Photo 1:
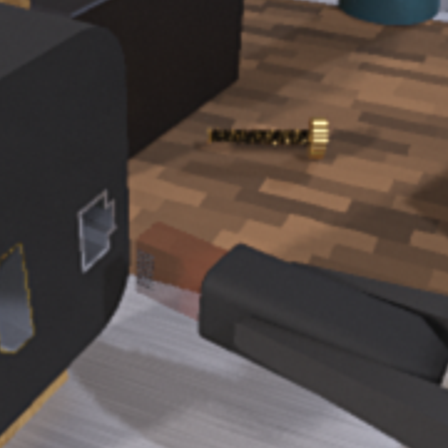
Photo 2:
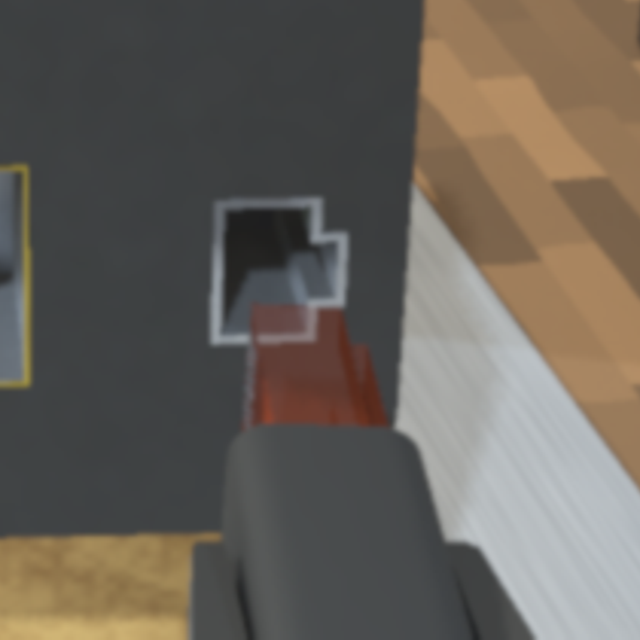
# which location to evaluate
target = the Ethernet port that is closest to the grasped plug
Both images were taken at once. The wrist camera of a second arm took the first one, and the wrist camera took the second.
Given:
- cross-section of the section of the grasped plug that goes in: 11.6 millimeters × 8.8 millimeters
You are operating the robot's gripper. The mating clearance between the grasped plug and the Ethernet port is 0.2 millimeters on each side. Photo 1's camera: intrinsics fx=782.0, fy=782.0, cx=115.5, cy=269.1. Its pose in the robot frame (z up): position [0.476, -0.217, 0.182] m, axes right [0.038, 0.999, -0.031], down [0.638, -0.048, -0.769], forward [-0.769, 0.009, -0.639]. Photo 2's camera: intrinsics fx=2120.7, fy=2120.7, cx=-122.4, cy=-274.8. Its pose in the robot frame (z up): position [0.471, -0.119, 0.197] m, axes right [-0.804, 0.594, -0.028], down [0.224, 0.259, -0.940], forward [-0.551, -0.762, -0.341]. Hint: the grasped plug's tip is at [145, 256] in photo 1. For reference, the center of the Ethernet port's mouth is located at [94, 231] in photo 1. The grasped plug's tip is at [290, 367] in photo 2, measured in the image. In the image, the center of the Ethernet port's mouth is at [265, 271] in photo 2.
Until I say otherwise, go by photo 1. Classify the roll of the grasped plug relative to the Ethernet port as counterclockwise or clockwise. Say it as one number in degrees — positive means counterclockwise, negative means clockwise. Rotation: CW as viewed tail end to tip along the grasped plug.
-2
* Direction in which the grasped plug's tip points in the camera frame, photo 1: [-0.80, -0.38, 0.48]
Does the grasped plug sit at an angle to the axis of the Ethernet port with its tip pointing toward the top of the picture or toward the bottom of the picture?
Up
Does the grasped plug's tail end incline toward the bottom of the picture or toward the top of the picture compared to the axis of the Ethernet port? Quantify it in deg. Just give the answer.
3 degrees down
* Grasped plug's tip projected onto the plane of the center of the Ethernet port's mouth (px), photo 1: [94, 236]
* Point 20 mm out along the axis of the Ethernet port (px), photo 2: [314, 435]
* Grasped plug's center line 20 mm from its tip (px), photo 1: [244, 300]
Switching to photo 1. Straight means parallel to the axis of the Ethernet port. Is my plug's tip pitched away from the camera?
Yes.
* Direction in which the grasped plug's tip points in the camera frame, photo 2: [0.05, -0.35, 0.93]
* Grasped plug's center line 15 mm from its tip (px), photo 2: [318, 505]
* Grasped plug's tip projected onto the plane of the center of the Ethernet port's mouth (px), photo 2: [265, 282]
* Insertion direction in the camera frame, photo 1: [-0.83, -0.34, 0.45]
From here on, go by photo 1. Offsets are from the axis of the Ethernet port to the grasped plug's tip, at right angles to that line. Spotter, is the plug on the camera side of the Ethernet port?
No
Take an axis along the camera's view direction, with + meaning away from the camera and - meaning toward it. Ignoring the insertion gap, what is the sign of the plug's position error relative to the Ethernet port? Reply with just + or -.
+
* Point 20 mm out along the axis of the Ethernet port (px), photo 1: [190, 269]
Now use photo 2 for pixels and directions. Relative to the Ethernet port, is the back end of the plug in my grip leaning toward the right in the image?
No
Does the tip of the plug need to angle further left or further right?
Further left
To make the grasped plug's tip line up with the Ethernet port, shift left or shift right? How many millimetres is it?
0.3 mm right
